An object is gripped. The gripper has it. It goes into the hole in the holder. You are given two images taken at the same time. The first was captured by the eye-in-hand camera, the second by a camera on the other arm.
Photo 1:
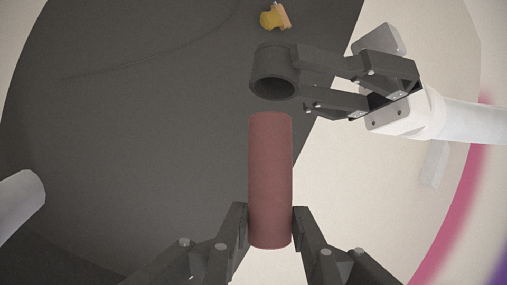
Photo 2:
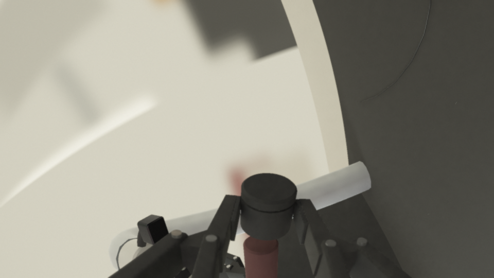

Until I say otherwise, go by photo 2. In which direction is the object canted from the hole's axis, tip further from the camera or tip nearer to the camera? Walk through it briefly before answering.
Tip at (260, 242)
30 mm back along its center line: (261, 269)
If it were straight, that would be at (258, 264)
The difference has a component of 4.5 px nearer to the camera
At about 0.92 px/mm, that's 4.5 / 0.92 = 4.9 mm
Its rear end leans asin(4.9 / 30) = 9° that way, so its tip points further from the camera
Final answer: Further

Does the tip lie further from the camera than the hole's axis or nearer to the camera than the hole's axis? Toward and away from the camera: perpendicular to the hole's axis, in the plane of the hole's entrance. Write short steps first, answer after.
Photo 2: tip at (260, 242), hole at (265, 222)
Photo 1: tip at (270, 116), hole at (274, 88)
Let g be the gap along the axis, d the offset away from photo 2's camera, and s the offset to the right in photo 2
s ≈ -1.7 mm
In photo 2 it looks 15.6 mm out along the axis: 0.74 g - 0.67 d - 0.01 s = 15.6
In photo 1 it looks -0.6 mm across the axis (right is positive): -0.94 d - 0.33 s = -0.6
Solving: g = 22.2 mm, d = 1.2 mm
Final answer: Further

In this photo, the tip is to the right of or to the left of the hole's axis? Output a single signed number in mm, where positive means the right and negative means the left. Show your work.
Tip at (260, 242), hole at (265, 222)
Gap along the axis ≈ 22.1 mm
Pushed straight in, it lands at (263, 221)
Its miss has a component of 2.5 px to the left
Scale that way ≈ 1.46 px/mm
Offset = 2.5 / 1.46 = 1.7 mm
Final answer: -1.7
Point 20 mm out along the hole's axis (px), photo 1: (271, 115)
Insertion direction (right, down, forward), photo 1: [0.13, -0.94, 0.30]
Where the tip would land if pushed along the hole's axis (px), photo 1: (273, 87)

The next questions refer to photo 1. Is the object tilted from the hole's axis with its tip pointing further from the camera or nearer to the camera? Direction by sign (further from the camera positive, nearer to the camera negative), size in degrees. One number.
-9
